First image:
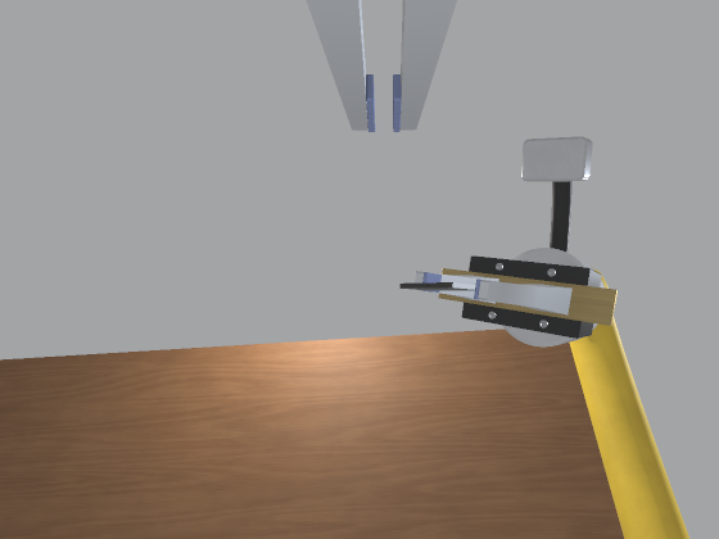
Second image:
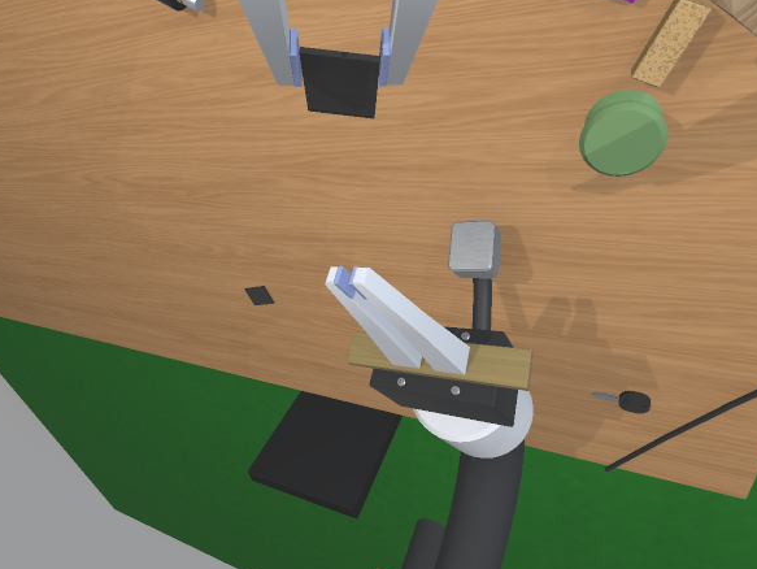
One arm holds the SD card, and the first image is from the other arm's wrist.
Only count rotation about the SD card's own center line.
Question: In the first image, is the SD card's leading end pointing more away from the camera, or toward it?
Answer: toward
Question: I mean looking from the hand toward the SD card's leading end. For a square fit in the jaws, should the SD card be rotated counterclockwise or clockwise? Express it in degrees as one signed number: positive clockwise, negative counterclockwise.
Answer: -8.3
